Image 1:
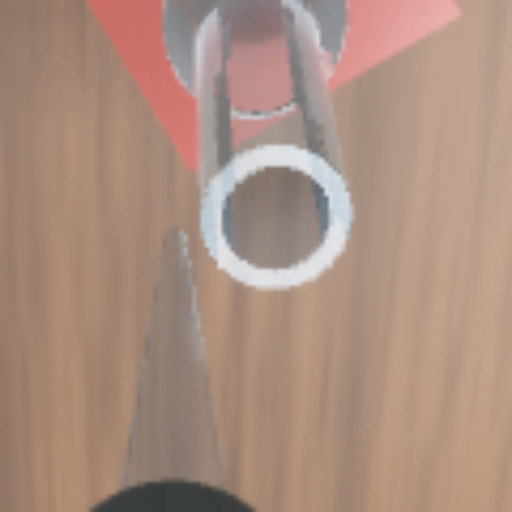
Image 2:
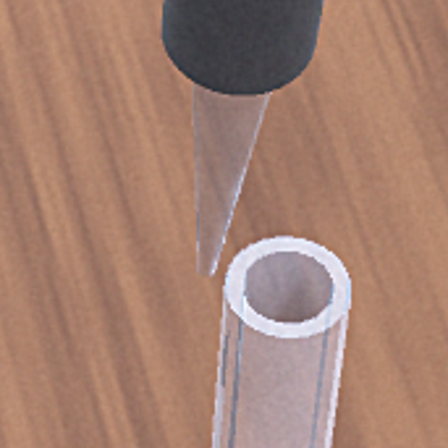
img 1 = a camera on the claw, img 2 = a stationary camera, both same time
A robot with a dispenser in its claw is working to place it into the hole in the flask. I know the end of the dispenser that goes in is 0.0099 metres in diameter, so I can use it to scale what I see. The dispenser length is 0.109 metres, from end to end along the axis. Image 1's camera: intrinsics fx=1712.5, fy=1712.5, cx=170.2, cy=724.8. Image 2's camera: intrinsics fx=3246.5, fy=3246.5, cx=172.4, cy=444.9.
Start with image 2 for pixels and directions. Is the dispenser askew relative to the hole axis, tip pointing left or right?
left
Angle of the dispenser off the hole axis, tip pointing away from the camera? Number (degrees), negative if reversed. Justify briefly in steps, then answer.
If it were straight, the dispenser would be seen about 38° from end-on
It's seen about 32° from end-on
Its back end leans 38 - 32 = 6° closer to the camera, so its tip points farther from the camera
Final answer: 6
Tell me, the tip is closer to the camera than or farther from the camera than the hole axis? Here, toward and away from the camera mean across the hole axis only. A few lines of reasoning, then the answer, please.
Image 2: tip at x=206, y=269, hole at x=288, y=287
Image 1: tip at x=174, y=236, hole at x=276, y=218
Let g be the gap along the axis, d the offset away from image 2's camera, and s the offset to the right in image 2
s ≈ -9.7 mm
In image 2 it looks 1.0 mm out along the axis: 0.61 g + 0.79 d + 0.02 s = 1.0
In image 1 it looks 0.3 mm out along the axis: 0.41 g - 0.81 d + 0.43 s = 0.3
Solving: g = 5.5 mm, d = -2.7 mm
Final answer: closer
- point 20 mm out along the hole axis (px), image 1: x=286, y=313
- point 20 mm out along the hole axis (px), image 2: x=299, y=178
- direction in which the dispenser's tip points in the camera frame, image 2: [-0.06, 0.47, 0.88]
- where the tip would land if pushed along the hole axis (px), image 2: x=204, y=298
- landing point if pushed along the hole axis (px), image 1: x=174, y=212
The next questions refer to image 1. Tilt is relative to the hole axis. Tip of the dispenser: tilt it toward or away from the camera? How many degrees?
Away, 7°
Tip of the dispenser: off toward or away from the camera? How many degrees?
Toward, 7°
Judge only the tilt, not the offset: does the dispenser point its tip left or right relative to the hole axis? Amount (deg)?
right, 1°
